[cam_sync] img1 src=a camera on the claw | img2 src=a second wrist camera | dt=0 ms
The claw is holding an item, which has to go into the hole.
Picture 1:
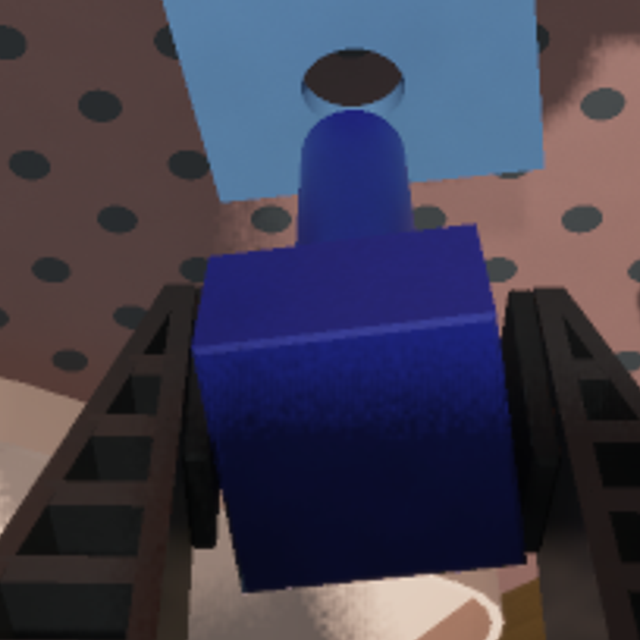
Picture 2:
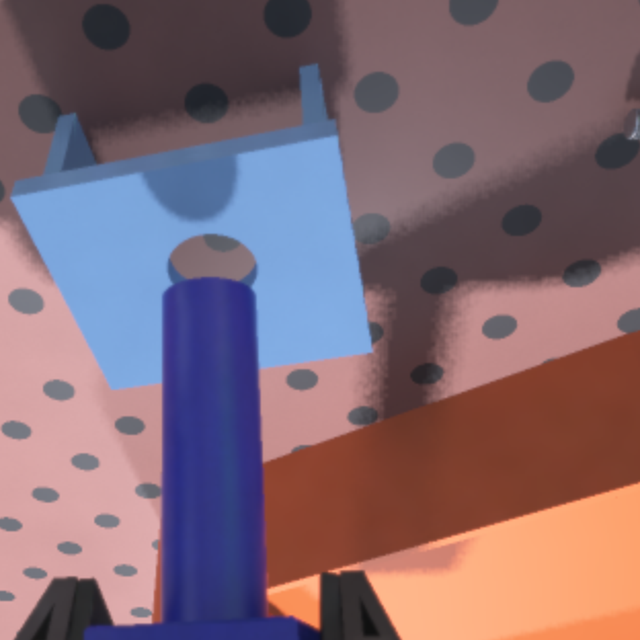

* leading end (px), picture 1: (353, 158)
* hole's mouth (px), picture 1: (353, 88)
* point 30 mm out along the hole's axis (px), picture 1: (359, 253)
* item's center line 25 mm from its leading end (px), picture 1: (356, 245)
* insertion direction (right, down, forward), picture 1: [0.02, -0.63, 0.78]
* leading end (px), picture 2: (209, 299)
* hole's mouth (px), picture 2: (212, 269)
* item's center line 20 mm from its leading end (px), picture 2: (211, 426)
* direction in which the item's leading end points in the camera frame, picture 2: [-0.03, -0.95, 0.33]
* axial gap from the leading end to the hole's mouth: 10 mm
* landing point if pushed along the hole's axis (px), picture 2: (211, 253)
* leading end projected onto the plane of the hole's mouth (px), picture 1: (351, 106)
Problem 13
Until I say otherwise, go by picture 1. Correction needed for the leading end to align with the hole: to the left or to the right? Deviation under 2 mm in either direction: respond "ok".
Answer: ok
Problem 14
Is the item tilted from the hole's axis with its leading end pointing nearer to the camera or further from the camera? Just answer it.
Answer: further
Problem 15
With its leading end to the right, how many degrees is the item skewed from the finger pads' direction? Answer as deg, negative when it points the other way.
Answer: 1
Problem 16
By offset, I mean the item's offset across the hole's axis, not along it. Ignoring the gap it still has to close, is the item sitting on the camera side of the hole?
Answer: No
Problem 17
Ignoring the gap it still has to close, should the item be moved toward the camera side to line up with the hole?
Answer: Yes
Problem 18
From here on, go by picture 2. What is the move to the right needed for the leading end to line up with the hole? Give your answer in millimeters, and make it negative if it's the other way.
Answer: 0
